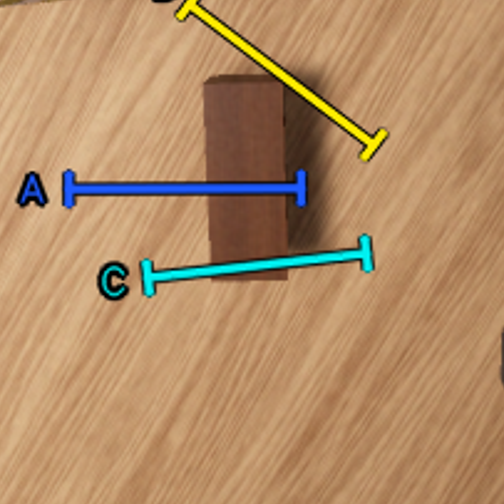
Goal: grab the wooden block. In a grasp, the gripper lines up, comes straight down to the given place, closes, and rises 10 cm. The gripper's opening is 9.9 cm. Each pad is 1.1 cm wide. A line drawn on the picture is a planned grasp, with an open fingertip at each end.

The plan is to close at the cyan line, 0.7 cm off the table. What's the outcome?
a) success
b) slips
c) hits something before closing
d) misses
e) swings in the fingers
a
